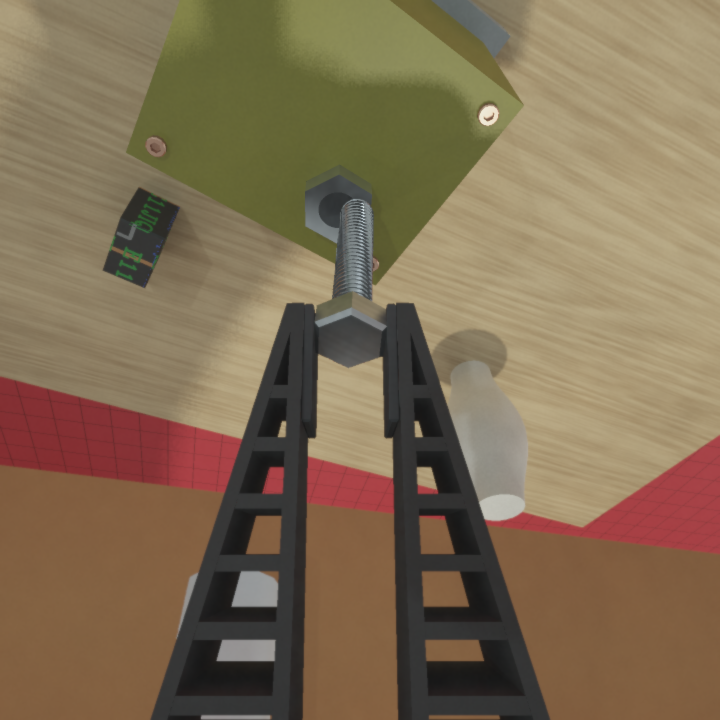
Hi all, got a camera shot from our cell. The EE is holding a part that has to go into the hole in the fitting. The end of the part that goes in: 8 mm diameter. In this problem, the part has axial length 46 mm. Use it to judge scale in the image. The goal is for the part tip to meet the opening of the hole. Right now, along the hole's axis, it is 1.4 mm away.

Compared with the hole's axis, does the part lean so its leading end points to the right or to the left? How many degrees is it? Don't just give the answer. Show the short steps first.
Leading end at (357, 213)
30 mm back along its center line: (352, 289)
If it were straight, that would be at (358, 290)
The difference has a component of 5.7 px to the left
At about 5.1 px/mm, that's 5.7 / 5.1 = 1.1 mm
Its rear end leans asin(1.1 / 30) = 2° that way, so its leading end points to the right
Final answer: right, 2°
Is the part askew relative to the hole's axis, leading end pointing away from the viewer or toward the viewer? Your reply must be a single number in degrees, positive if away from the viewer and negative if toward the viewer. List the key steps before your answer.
If it were straight, the part would be seen about 29° from end-on
It's seen about 29° from end-on
Its rear end leans 29 - 29 = 0°
Final answer: 0
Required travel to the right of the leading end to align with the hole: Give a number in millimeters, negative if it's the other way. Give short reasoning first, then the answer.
Leading end at (357, 213), hole at (338, 210)
Gap along the axis ≈ 1.4 mm
Pushed straight in, it lands at (357, 210)
Its miss has a component of 19.0 px to the right
Scale that way ≈ 4.21 px/mm
Offset = 19.0 / 4.21 = 4.5 mm
Final answer: -4.5
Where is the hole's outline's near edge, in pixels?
(337, 192)
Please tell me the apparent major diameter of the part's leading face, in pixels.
32 px
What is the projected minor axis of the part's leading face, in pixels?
29 px
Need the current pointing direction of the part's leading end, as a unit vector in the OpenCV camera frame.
[0.04, -0.69, 0.72]
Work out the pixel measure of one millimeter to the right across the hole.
4.2
